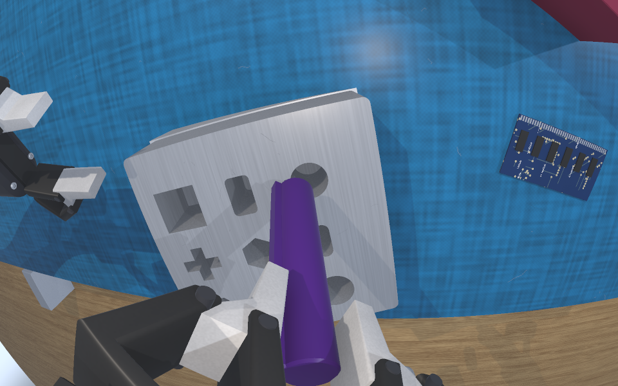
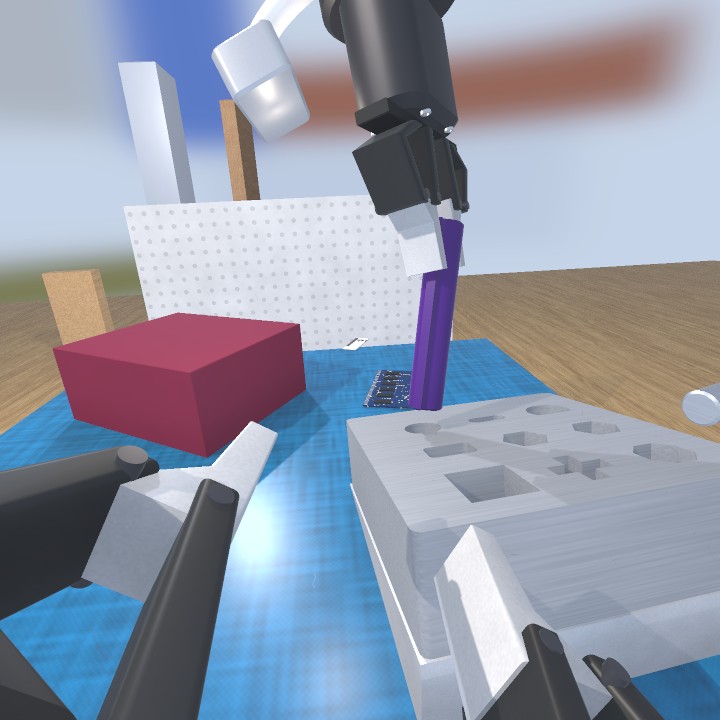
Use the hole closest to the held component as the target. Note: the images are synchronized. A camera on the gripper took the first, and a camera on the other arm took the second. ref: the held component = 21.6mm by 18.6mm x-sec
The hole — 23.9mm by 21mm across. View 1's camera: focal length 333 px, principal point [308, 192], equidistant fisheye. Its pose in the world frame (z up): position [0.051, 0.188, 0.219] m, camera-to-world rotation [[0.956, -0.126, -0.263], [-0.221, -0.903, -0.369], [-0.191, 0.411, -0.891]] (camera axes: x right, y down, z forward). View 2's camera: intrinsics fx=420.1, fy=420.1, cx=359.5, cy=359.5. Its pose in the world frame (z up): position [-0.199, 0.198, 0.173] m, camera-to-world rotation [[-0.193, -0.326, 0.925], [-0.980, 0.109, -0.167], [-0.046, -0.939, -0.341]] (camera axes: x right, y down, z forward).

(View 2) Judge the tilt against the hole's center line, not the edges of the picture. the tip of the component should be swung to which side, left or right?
right

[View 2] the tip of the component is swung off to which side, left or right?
left

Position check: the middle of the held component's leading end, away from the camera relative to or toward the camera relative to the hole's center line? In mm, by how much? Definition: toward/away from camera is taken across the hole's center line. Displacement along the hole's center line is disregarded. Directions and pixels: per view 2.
Toward, 7.5 mm

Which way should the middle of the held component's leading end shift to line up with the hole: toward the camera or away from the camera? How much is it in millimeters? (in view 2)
Away, 7.5 mm

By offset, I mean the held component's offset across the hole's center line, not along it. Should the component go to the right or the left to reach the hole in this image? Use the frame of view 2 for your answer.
The left

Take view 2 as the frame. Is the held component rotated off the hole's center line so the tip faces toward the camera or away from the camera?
Toward

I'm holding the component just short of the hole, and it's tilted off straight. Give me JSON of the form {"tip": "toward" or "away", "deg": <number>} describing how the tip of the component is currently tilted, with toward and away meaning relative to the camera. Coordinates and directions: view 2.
{"tip": "toward", "deg": 3.7}

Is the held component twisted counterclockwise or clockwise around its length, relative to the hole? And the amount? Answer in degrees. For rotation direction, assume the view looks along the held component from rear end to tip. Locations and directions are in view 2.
Clockwise, 40.7 degrees

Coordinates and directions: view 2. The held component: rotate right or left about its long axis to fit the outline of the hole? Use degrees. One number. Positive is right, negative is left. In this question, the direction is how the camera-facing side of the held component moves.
40.7

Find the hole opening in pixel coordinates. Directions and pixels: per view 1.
[309, 180]

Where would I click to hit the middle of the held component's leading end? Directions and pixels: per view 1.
[295, 192]

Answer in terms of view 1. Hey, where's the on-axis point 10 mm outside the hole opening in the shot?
[309, 187]

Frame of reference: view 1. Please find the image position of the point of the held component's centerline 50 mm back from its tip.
[300, 260]

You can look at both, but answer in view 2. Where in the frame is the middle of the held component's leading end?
[424, 407]

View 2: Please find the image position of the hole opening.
[422, 427]

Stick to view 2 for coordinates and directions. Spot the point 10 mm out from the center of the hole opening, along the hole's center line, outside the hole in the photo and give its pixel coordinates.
[421, 410]

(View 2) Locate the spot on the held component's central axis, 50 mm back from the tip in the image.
[435, 316]

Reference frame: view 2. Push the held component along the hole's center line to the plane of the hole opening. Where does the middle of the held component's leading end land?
[426, 431]

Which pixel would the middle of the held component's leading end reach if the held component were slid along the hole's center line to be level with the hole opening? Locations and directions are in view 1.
[295, 183]
